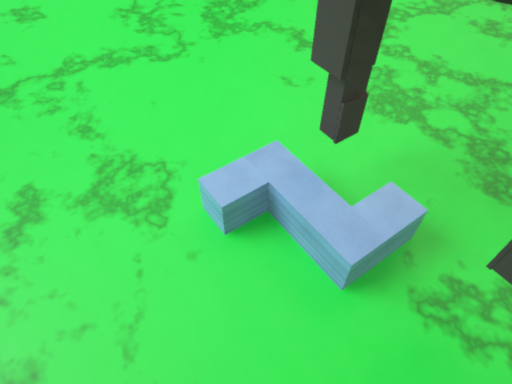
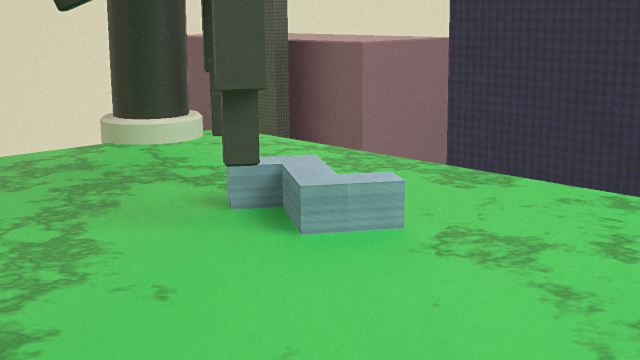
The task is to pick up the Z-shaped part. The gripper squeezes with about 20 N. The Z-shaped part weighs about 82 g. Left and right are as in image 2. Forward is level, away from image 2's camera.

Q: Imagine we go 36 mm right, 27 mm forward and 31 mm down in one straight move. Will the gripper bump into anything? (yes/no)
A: yes
